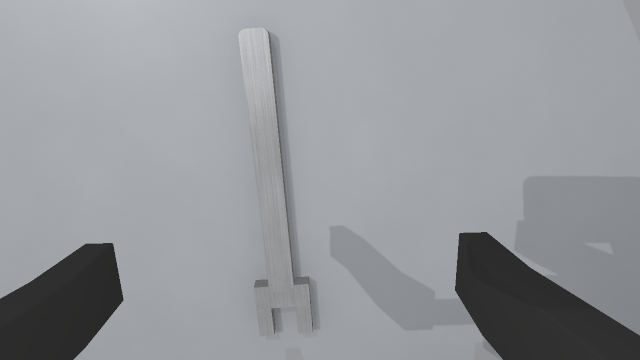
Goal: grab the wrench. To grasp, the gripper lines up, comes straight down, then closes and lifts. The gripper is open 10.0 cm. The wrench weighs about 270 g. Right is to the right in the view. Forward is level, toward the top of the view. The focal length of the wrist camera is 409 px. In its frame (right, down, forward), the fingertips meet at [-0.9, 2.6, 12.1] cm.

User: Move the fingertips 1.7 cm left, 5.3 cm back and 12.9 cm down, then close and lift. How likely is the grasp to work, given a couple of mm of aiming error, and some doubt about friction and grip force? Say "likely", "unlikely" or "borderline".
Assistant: borderline

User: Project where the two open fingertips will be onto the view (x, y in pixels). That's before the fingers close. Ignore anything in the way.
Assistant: [197, 246] and [354, 241]

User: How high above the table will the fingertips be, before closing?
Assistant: 0.7 cm
